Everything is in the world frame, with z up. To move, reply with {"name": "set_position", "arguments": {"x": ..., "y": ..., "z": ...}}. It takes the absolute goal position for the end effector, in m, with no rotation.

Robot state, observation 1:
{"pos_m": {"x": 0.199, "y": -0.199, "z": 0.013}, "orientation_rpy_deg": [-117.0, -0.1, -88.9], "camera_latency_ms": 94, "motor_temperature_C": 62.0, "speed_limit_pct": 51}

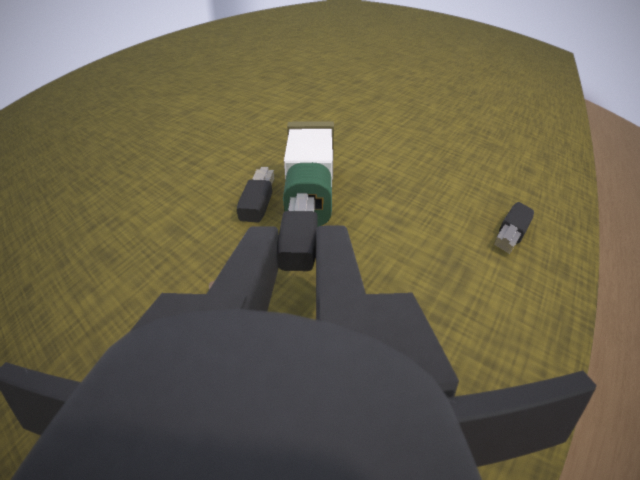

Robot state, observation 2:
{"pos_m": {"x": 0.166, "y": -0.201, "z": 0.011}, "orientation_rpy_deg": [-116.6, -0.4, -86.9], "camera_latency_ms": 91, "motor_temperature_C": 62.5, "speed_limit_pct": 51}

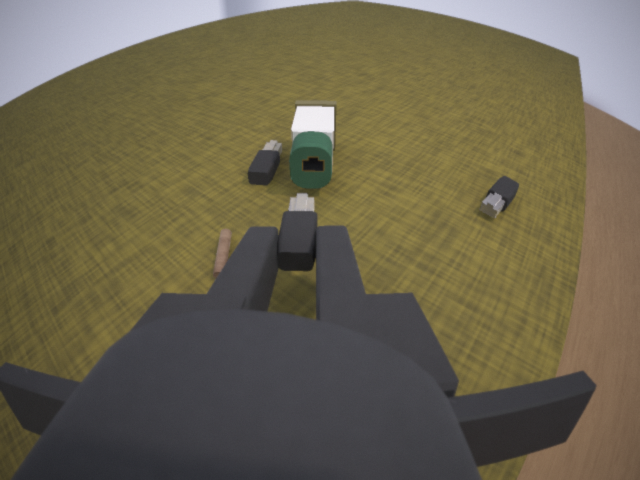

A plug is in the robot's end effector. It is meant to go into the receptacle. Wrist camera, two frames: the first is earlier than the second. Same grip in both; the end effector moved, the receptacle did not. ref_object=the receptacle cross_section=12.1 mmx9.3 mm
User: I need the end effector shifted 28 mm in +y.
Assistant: {"name": "set_position", "arguments": {"x": 0.166, "y": -0.173, "z": 0.011}}
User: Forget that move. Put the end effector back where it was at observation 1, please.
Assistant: {"name": "set_position", "arguments": {"x": 0.199, "y": -0.199, "z": 0.013}}
